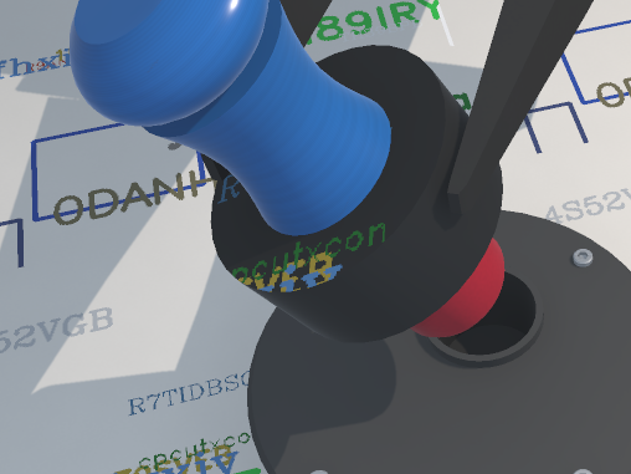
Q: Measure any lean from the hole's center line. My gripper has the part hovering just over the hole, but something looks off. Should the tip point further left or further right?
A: Further left.
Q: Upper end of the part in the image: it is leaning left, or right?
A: left
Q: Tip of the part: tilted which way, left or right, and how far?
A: 25° to the right
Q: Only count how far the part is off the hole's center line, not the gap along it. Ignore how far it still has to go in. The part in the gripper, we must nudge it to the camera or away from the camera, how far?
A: Away from the camera, 12.2 mm.
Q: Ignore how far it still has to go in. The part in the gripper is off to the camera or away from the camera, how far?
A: To the camera, 12.2 mm.
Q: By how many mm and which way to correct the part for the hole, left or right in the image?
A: 5.5 mm right
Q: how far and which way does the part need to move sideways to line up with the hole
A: 5.5 mm right
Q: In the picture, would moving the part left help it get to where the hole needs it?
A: No
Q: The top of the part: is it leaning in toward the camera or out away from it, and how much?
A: In toward the camera, 2 degrees
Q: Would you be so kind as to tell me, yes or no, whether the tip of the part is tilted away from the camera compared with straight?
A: Yes
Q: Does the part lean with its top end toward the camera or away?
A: toward
